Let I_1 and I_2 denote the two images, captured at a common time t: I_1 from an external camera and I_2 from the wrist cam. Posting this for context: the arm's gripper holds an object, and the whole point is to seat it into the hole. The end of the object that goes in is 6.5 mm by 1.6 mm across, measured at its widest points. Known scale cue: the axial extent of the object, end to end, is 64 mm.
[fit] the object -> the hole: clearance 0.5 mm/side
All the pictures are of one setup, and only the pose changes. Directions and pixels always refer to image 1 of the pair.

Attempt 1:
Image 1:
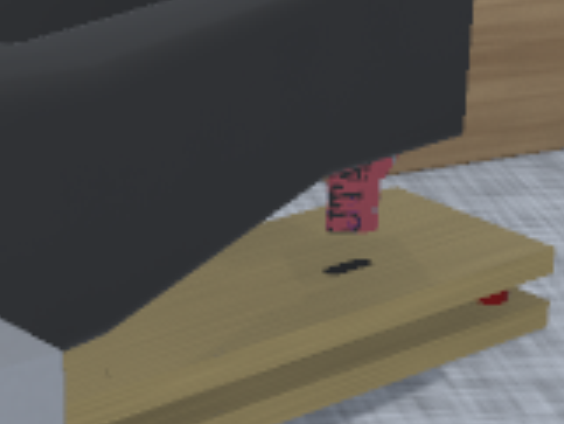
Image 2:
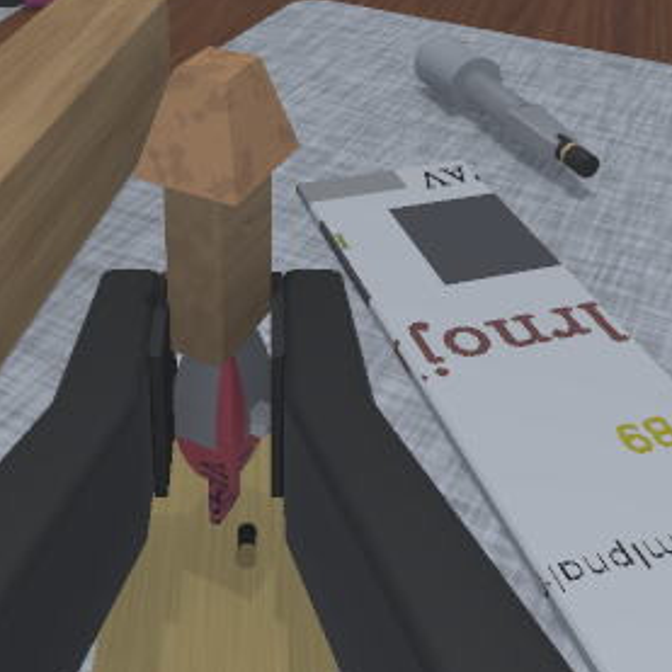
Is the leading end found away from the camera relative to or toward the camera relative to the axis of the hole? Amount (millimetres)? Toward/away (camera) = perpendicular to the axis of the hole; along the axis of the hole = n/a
Away, 4 mm
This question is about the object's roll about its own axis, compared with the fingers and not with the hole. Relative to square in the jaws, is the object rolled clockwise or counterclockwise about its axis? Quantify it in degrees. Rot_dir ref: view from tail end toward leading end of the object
Clockwise, 27.9 degrees
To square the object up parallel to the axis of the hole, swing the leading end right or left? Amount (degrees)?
0.0 degrees
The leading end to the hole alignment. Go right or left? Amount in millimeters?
0 mm
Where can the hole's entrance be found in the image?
(347, 266)
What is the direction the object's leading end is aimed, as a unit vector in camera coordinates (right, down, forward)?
[-0.06, 0.86, 0.50]

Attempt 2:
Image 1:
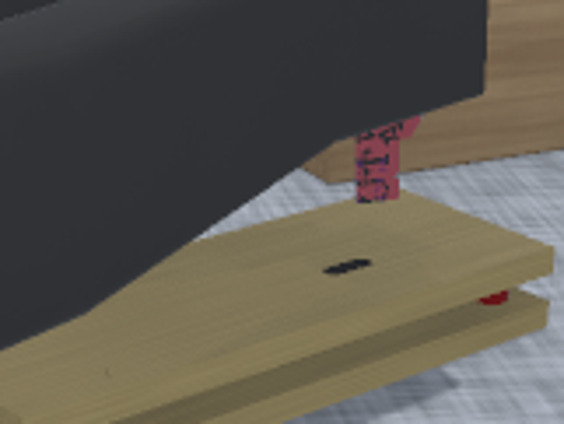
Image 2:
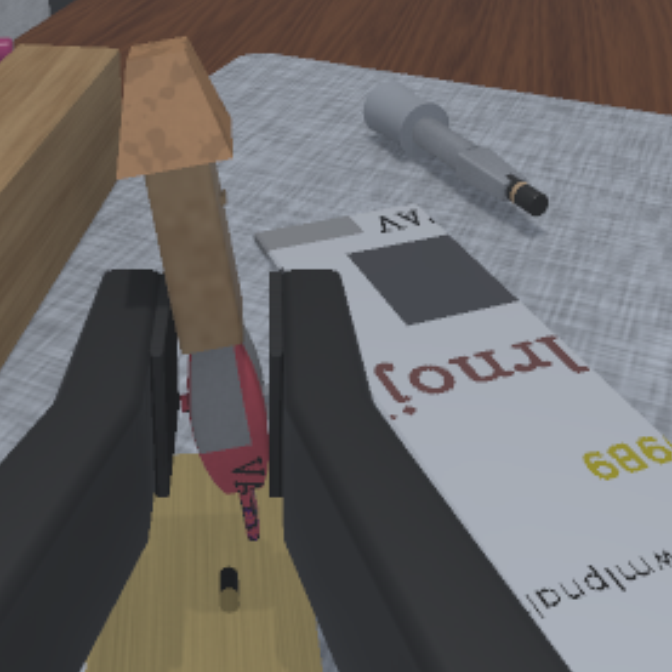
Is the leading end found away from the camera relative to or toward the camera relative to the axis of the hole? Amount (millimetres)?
Toward, 2 mm
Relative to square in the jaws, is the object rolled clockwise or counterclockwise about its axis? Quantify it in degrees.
Counterclockwise, 2.6 degrees
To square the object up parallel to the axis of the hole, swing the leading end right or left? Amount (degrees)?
Left, 2.3 degrees
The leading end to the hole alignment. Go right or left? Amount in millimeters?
Left, 3 mm
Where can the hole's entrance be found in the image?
(347, 266)
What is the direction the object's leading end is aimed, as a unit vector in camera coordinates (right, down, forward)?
[-0.02, 0.95, 0.32]

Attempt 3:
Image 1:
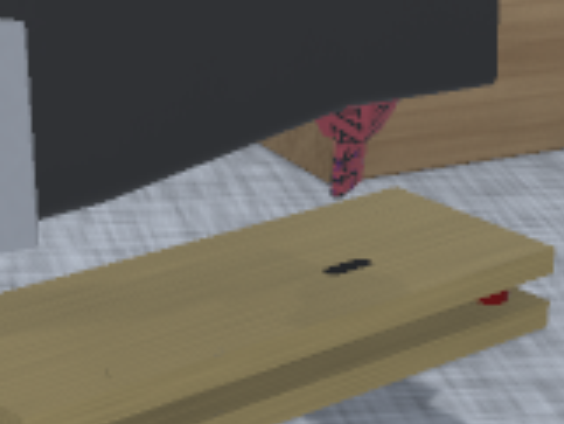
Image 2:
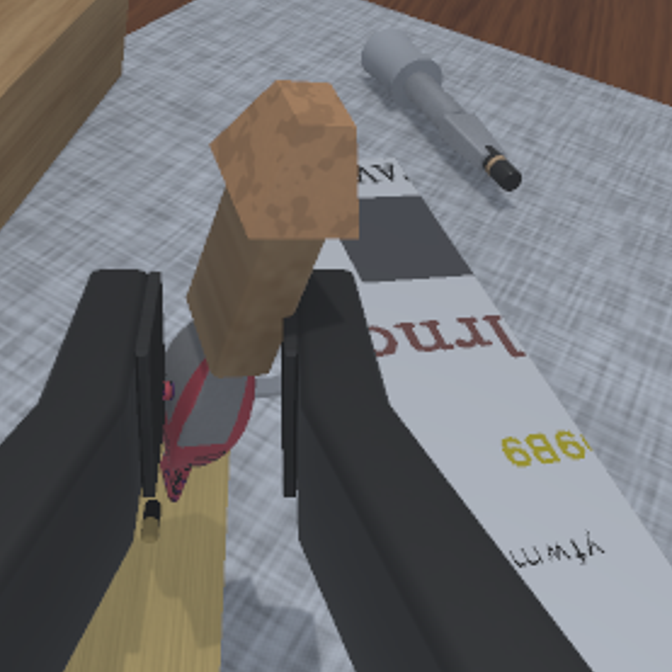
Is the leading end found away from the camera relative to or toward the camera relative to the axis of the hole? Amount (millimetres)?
Toward, 3 mm
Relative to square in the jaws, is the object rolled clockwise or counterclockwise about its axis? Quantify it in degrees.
Counterclockwise, 18.9 degrees
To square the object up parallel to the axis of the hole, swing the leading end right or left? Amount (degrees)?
Right, 3.2 degrees
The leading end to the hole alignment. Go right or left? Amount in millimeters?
Right, 1 mm
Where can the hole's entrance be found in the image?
(347, 266)
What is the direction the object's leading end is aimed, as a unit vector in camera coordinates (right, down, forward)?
[-0.12, 0.77, 0.63]
